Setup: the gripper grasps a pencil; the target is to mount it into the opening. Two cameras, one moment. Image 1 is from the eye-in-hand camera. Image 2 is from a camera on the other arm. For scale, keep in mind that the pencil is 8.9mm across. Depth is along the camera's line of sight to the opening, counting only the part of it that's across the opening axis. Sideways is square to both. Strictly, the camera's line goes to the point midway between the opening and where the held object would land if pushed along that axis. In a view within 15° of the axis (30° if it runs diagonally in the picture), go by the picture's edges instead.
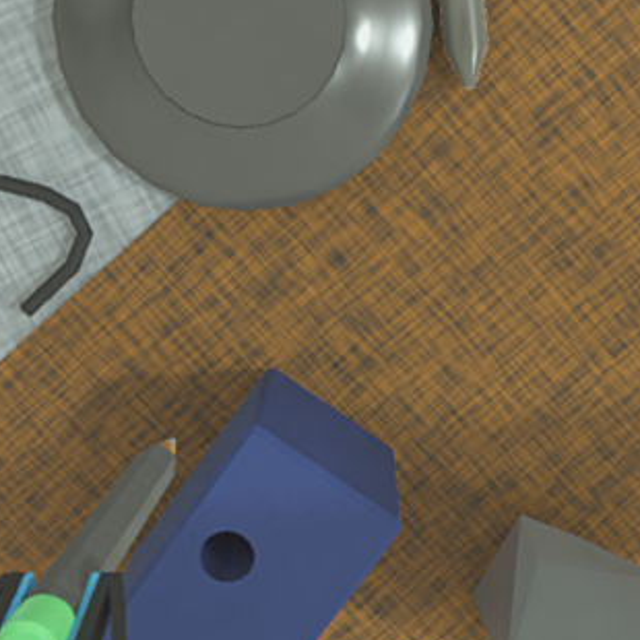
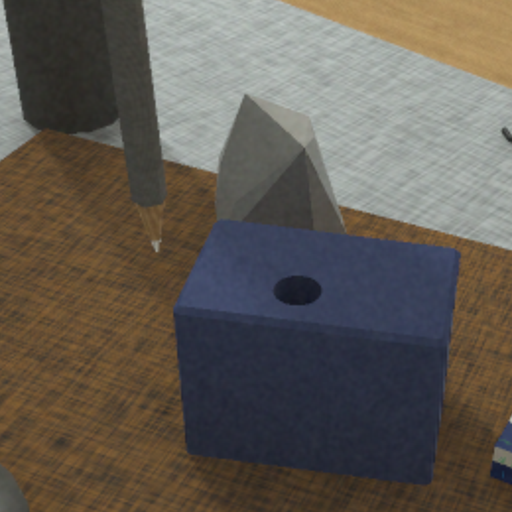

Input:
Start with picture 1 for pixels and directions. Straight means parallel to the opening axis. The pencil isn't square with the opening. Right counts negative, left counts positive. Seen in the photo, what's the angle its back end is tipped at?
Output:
2°

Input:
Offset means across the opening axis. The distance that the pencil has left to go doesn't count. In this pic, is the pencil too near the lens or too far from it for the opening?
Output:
Too near

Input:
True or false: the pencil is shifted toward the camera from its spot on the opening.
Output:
True

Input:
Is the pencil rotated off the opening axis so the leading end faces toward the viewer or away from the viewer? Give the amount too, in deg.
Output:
Away, 1°

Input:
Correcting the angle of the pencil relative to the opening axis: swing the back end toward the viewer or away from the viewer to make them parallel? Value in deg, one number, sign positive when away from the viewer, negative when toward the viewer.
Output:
1

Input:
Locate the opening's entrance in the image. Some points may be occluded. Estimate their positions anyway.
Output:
(227, 556)

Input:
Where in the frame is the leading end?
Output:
(172, 440)

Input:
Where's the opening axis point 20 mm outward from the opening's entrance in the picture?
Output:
(217, 590)

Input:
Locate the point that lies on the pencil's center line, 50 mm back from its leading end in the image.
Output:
(119, 517)

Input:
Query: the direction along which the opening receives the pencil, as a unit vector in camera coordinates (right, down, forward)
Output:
[-0.02, -0.18, 0.98]

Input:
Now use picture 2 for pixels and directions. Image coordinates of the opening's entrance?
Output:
(297, 290)

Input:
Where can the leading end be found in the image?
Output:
(157, 250)

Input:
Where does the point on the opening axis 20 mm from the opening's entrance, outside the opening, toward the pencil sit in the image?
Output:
(297, 236)

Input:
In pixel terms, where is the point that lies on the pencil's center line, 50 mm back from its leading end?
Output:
(133, 82)

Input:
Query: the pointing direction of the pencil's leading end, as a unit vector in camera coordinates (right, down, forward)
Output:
[-0.06, 0.76, 0.64]

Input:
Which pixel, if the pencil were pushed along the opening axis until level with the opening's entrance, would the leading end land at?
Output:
(166, 343)

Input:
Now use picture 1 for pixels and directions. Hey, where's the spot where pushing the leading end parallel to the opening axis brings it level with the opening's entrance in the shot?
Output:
(194, 401)
